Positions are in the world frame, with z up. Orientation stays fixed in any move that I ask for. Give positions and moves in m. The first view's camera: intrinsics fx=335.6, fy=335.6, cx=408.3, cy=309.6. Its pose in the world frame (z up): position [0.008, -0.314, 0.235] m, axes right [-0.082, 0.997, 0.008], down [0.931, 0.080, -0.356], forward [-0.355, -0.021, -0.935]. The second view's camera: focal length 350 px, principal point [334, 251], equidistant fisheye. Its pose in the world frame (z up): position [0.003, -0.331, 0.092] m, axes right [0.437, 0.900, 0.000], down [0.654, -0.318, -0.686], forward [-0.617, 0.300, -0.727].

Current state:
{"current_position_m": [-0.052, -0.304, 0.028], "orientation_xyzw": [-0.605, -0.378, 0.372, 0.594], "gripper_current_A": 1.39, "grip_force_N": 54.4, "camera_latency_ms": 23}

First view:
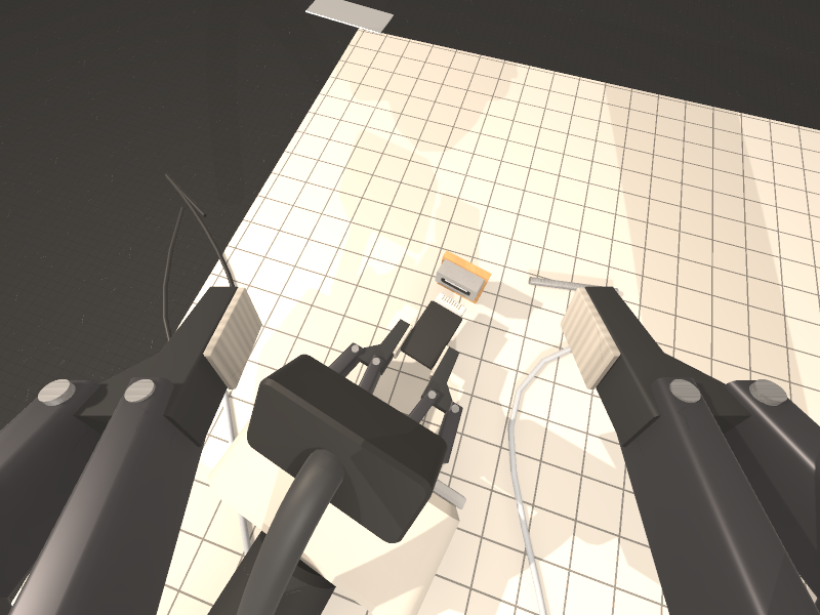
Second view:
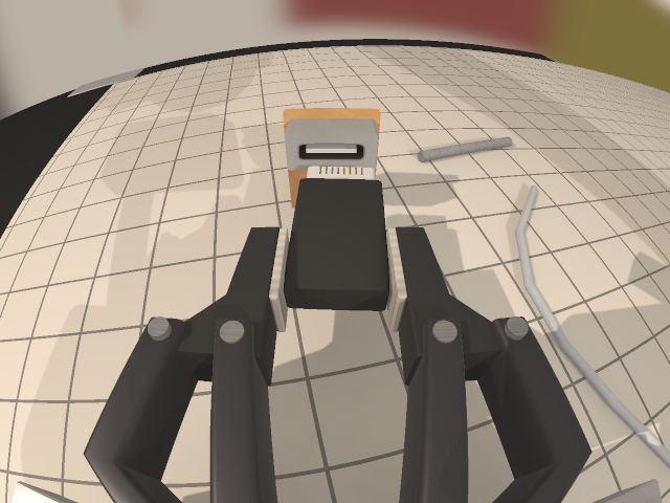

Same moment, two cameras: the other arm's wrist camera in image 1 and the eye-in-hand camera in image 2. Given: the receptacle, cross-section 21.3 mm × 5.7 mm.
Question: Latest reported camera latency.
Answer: 23 ms
